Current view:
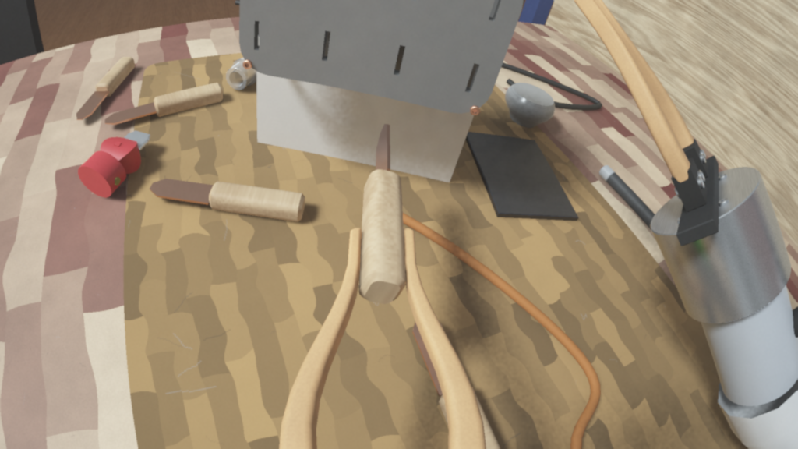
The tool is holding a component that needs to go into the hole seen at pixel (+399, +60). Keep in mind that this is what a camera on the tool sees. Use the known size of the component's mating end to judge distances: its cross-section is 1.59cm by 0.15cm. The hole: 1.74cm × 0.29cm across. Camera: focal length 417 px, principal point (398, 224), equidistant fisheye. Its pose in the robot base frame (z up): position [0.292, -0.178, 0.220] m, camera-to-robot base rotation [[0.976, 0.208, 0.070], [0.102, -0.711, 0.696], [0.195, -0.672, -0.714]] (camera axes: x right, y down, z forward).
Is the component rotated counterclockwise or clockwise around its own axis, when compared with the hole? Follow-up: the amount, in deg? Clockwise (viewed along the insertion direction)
Clockwise, 10°
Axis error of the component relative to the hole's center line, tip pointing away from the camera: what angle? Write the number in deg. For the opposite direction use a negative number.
2
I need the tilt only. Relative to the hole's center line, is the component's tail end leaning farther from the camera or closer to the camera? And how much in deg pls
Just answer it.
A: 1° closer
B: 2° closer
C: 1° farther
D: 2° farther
B
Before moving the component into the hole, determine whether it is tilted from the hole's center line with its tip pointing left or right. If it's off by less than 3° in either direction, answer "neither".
Left
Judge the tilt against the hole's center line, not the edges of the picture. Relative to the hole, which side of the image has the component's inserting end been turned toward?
Left
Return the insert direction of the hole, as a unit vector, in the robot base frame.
[0.00, 1.00, 0.00]
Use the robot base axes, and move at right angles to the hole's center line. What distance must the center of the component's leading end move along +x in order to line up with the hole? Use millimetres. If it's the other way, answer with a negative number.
0.4
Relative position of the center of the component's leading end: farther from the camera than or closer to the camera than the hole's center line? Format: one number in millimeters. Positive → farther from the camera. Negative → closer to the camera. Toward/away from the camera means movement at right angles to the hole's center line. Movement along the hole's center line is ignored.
30.2
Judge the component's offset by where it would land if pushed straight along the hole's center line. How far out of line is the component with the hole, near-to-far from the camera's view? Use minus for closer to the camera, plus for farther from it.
+30.2 mm
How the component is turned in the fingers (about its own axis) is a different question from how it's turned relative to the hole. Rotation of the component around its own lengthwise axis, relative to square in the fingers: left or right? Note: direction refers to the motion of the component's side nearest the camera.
Right
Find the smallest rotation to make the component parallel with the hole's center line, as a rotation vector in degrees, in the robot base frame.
[2, 0, -7]
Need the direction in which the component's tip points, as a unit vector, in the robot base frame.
[-0.12, 0.99, -0.03]
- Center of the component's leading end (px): (383, 128)
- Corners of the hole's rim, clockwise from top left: (399, 45), (405, 46), (398, 75), (393, 74)
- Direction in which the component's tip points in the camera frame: [-0.02, -0.71, 0.70]
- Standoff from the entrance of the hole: 21.1 mm
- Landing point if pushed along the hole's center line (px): (388, 108)
